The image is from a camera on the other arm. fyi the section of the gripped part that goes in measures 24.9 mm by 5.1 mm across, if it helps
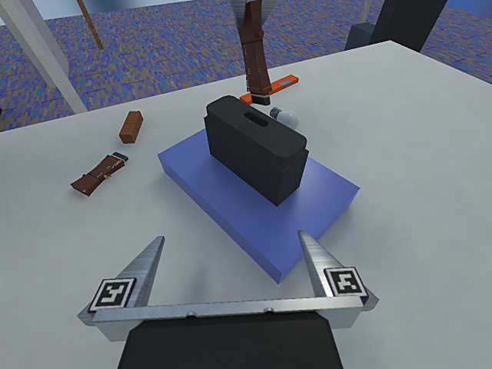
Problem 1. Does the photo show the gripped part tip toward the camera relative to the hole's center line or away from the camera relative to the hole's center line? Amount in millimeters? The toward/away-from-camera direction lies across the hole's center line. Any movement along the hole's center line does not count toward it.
Toward, 4 mm

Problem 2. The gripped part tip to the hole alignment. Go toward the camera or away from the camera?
Away

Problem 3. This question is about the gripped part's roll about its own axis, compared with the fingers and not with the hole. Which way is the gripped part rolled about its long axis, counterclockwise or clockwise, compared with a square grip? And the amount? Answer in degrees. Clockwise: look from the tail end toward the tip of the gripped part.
Counterclockwise, 14.8 degrees

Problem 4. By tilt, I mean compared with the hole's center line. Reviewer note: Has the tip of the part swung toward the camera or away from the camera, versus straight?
The tip has swung 18.2° toward the camera.

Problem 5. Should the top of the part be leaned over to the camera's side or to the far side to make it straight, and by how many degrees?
To the camera's side, 18.2 degrees.

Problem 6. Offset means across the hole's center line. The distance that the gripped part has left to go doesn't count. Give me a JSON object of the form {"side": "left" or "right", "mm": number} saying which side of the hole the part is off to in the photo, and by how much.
{"side": "right", "mm": 4}

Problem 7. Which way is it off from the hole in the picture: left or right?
Right

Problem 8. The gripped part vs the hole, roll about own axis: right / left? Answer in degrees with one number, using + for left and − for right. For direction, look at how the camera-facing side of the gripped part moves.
12.7

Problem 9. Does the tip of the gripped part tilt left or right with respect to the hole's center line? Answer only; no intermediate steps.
Right

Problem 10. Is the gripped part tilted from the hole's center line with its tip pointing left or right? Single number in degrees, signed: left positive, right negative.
-11.6

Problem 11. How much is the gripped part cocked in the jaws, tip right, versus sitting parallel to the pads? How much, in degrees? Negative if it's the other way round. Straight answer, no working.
9.8
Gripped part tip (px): [261, 103]
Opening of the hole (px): [255, 118]
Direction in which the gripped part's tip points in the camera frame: [0.19, 0.83, 0.52]
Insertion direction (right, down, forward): [0.01, 0.63, 0.78]
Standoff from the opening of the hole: 18 mm
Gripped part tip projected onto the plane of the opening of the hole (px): [260, 121]
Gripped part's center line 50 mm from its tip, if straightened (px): [264, 39]
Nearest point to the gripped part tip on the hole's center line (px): [256, 100]
